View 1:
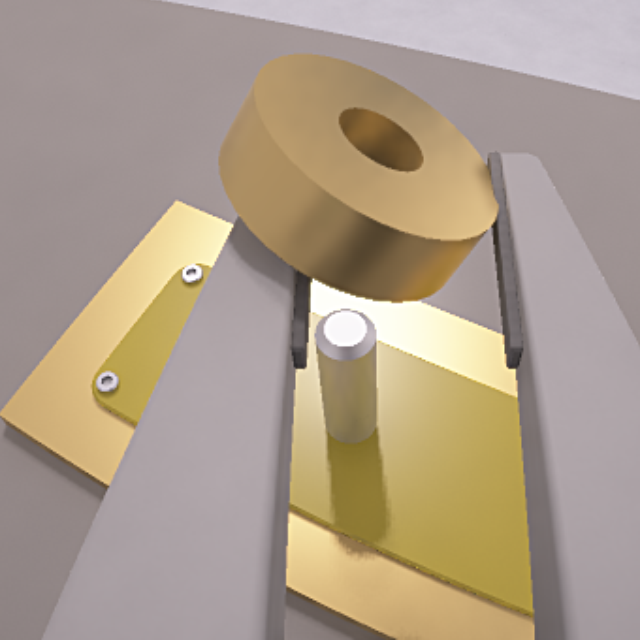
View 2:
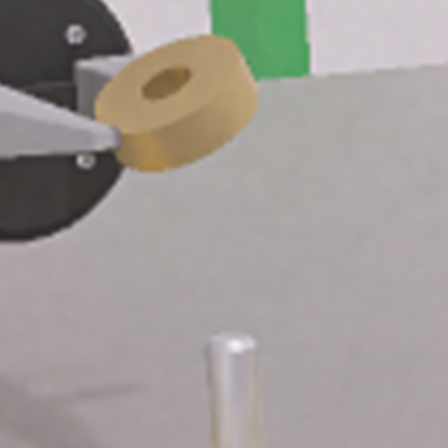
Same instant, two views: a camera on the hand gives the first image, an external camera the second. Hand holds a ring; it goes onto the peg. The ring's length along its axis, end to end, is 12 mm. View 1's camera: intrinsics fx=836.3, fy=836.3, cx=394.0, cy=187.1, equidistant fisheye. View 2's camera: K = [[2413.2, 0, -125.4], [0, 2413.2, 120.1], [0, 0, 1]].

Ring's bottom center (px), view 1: x=340, y=202
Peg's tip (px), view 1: x=345, y=328
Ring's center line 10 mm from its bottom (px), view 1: x=374, y=149
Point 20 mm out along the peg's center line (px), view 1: x=341, y=265
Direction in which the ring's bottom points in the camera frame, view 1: [-0.49, 0.72, 0.49]
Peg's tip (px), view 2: x=230, y=337
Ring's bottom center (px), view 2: x=186, y=122
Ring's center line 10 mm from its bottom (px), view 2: x=169, y=89
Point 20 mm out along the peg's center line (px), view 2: x=224, y=252
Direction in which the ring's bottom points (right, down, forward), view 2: [0.46, 0.78, 0.43]
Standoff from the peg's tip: 50 mm
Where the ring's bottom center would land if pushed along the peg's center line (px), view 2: x=202, y=330
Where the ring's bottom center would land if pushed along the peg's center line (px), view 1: x=350, y=380
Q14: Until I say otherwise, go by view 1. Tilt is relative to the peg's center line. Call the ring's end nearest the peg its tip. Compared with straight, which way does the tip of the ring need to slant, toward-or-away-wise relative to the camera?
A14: Away from the camera
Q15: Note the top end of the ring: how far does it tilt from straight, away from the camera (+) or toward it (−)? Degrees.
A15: 10°
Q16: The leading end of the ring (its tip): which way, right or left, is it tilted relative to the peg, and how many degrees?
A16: Left, 29°
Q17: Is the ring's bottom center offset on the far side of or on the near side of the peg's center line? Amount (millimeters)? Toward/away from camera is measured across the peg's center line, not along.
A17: 12 mm to the near side
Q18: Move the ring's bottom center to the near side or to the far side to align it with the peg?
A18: Far side
